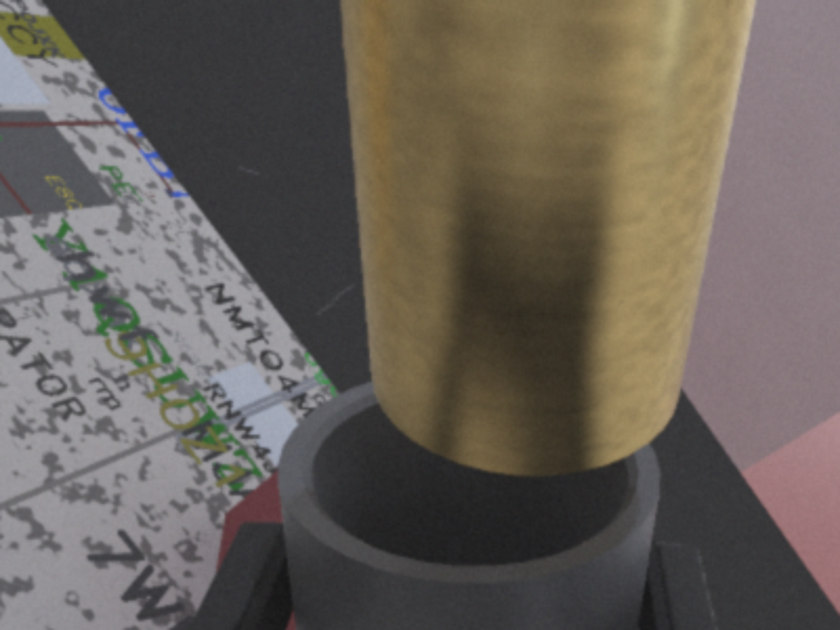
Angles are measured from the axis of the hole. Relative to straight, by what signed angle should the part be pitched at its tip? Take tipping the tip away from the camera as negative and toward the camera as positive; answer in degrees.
+9°
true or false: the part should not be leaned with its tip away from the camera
true
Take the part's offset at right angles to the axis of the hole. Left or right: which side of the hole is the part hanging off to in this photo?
right
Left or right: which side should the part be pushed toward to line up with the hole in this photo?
left
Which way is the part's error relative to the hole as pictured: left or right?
Right
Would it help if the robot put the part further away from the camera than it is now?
Yes
